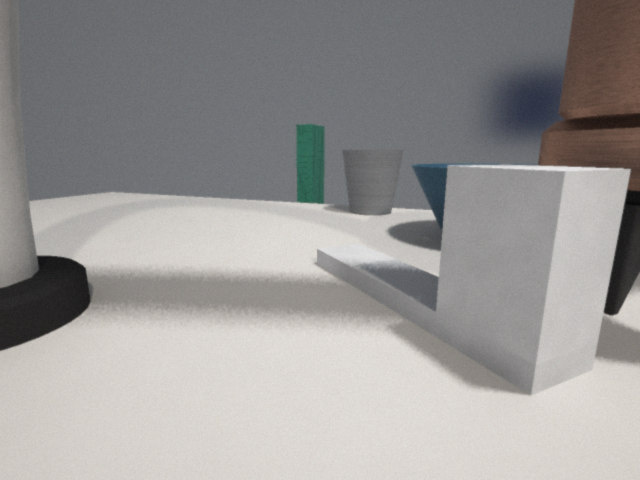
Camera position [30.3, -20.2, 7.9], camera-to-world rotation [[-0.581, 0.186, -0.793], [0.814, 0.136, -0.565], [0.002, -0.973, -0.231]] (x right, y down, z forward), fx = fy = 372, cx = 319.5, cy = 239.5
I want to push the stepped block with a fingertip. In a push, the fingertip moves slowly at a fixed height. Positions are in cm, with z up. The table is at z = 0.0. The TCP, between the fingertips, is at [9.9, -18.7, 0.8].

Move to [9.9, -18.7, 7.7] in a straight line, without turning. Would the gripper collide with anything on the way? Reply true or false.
false
